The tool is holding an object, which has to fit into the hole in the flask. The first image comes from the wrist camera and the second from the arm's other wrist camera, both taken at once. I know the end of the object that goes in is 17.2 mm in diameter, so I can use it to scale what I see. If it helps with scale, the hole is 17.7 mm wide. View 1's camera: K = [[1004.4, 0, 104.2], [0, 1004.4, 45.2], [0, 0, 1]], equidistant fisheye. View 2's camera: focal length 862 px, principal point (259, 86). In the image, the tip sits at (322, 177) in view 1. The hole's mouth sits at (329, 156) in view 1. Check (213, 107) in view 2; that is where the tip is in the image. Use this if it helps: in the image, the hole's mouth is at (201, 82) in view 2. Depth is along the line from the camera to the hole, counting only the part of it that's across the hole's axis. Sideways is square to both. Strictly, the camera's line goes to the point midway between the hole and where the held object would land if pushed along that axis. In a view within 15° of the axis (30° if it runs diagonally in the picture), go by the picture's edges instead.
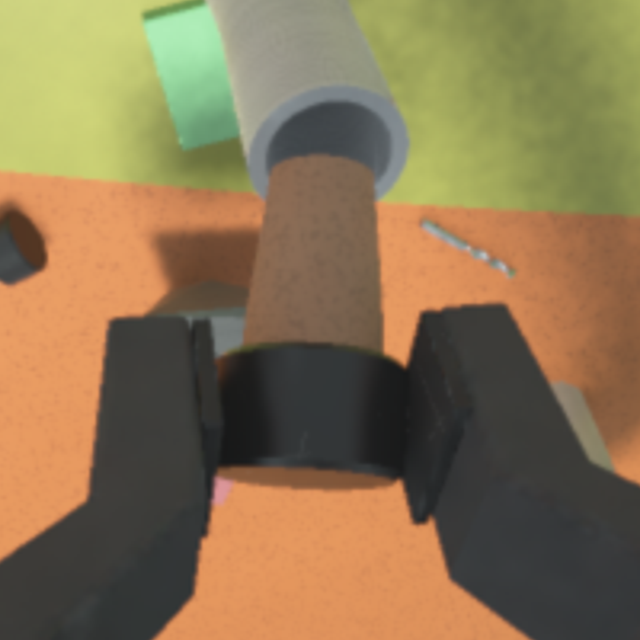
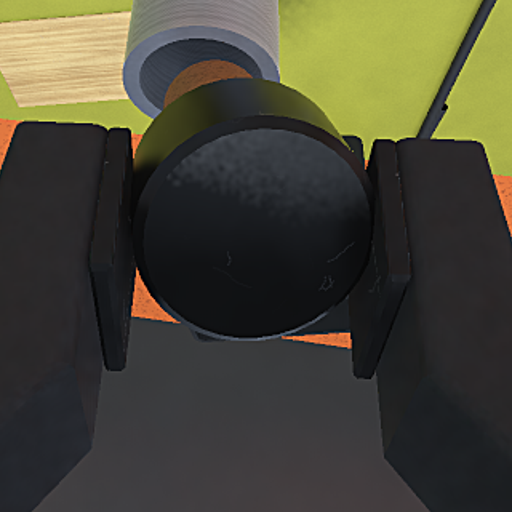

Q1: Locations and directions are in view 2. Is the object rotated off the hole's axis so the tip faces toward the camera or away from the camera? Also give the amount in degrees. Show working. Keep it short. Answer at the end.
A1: If it were straight, the object would be seen about 50° from end-on
It's seen about 19° from end-on
Its tail end leans 50 - 19 = 31° toward the camera, so its tip points away from the camera
Final answer: away, 31°

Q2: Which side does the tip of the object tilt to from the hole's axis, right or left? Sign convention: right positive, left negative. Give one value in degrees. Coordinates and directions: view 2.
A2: -7
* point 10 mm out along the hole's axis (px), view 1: (344, 200)
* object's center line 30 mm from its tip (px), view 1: (308, 404)
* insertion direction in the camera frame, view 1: [0.00, -0.47, 0.88]
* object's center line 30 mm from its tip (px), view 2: (245, 197)
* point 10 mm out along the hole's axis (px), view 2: (197, 137)
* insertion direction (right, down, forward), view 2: [0.00, -0.74, 0.67]
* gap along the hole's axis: 4.7 mm
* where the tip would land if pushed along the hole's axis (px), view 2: (214, 82)
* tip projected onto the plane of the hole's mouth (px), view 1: (315, 157)

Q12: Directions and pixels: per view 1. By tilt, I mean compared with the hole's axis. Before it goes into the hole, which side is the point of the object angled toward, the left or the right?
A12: It's angled toward the right.
